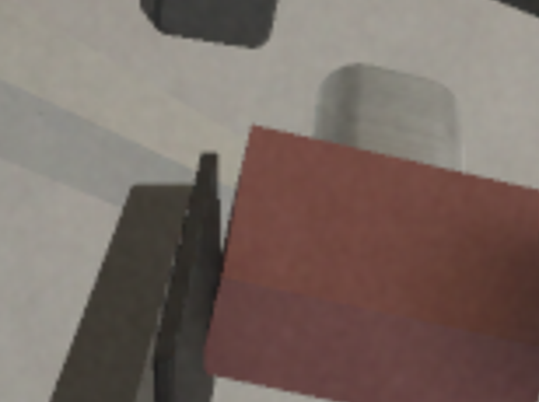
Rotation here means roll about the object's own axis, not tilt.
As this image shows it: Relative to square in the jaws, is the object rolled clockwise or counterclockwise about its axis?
clockwise
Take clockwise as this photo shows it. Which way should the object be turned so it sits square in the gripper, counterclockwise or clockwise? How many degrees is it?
counterclockwise, 13 degrees
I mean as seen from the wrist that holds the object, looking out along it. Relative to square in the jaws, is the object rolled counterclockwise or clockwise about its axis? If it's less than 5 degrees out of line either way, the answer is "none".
clockwise
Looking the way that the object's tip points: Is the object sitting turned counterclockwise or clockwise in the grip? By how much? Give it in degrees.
clockwise, 13 degrees
